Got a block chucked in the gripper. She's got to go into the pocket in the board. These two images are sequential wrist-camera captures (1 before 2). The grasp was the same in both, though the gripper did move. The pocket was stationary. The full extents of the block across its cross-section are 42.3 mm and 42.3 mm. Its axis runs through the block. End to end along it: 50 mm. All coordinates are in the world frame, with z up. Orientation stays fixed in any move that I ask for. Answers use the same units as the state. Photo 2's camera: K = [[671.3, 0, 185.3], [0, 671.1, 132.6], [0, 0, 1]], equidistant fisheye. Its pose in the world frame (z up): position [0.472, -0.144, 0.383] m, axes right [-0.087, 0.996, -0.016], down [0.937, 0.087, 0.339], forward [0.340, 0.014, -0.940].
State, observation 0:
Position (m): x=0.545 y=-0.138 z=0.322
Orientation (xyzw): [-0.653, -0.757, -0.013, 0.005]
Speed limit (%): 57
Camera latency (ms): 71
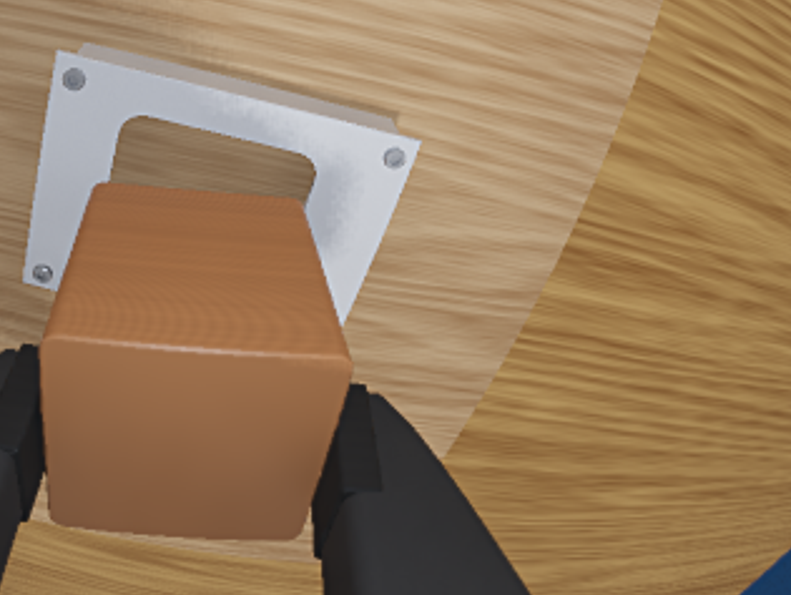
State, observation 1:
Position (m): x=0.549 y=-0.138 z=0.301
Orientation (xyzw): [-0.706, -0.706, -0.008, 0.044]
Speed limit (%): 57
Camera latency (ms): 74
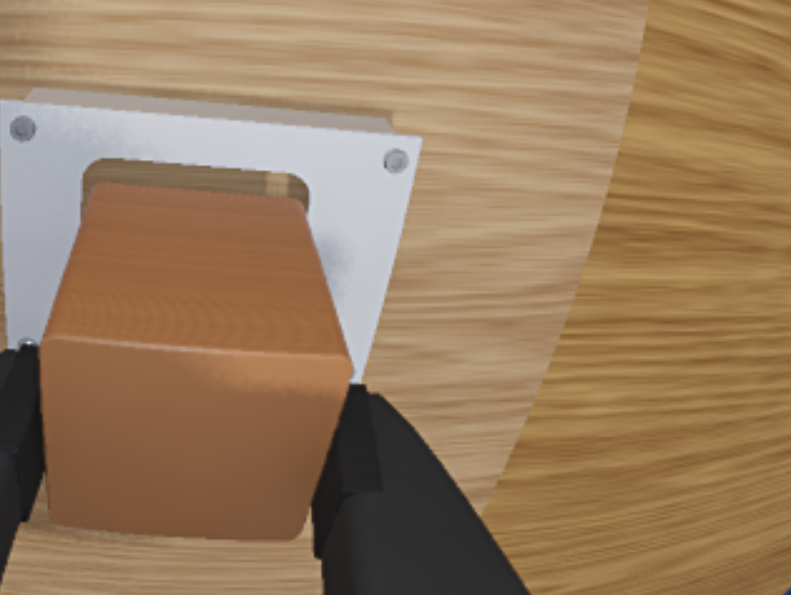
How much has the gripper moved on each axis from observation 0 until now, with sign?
x=0.004 y=0.000 z=-0.021
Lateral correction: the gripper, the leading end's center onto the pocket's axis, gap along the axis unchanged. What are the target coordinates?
x=0.552 y=-0.138 z=0.301
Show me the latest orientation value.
[-0.706, -0.706, -0.008, 0.044]
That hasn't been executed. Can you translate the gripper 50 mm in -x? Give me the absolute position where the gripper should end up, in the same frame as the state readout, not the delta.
x=0.499 y=-0.138 z=0.301
